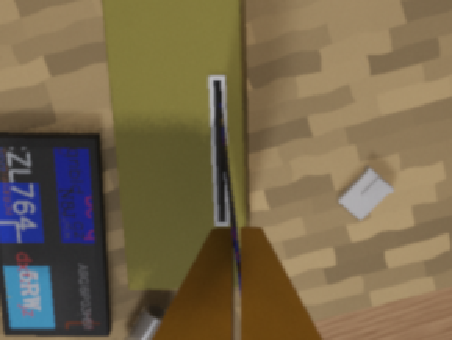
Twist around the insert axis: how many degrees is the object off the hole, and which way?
5°, counterclockwise
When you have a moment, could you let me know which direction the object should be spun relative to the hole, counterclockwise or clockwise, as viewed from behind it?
Clockwise
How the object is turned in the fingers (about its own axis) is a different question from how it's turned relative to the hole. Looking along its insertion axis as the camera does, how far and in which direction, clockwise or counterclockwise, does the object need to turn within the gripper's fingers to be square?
It needs to turn 5° clockwise in the fingers.
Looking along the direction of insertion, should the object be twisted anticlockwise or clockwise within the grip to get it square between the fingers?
clockwise
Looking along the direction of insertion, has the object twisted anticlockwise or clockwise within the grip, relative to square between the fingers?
anticlockwise
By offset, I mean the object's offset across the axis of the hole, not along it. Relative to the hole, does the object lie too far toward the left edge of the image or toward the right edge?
It lies too far toward the right edge.
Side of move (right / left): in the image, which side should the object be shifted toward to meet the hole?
Left
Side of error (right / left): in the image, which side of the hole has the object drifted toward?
Right
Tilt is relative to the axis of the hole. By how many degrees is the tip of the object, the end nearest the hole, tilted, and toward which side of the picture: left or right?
2° to the left
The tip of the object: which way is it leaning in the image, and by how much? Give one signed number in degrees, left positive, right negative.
2°
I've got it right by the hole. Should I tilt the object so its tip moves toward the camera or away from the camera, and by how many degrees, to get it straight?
Tip toward the camera, 6°
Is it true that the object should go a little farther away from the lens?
No
